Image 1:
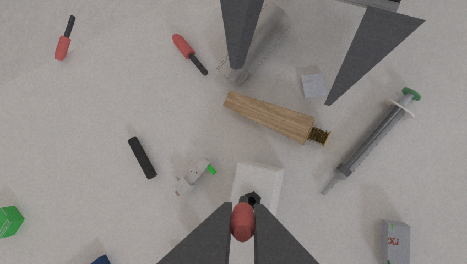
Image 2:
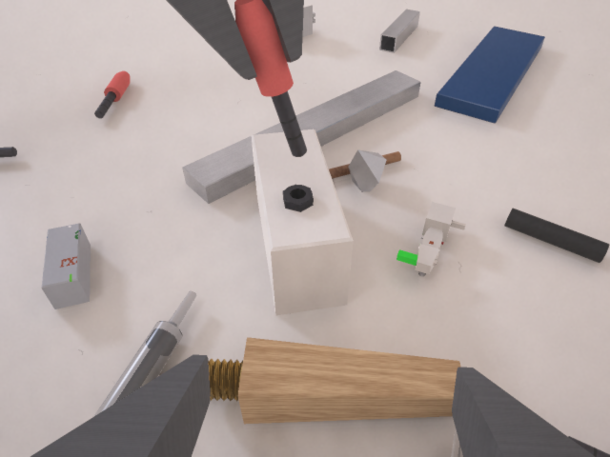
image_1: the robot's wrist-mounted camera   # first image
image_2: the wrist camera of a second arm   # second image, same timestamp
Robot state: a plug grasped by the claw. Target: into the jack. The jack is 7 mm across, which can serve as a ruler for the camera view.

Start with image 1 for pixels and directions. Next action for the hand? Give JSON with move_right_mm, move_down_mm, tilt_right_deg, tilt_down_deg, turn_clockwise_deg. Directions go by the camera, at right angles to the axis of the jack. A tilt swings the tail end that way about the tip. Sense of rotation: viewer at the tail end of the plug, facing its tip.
{"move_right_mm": -0.4, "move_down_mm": 4.7, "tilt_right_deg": -14, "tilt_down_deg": -5, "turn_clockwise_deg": 0}
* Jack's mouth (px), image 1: [251, 201]
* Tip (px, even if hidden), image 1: [243, 199]
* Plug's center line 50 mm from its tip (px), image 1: [242, 225]
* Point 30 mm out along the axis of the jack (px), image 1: [240, 208]
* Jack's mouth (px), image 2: [297, 193]
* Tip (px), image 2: [300, 153]
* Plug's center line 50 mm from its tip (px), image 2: [258, 33]
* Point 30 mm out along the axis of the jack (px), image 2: [296, 136]
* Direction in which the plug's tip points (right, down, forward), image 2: [0.26, 0.68, 0.68]
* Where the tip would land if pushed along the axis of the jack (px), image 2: [300, 200]
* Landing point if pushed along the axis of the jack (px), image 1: [251, 195]

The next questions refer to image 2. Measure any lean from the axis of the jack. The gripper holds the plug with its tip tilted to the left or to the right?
The tip is tilted to the right.
